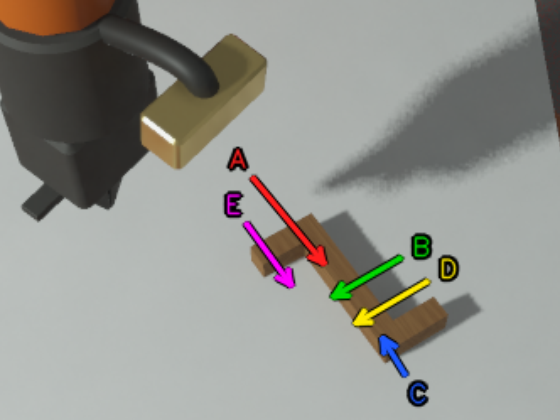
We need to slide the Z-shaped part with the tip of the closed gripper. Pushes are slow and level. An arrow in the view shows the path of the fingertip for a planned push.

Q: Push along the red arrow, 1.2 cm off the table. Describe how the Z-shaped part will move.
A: It slides along with almost no turn.
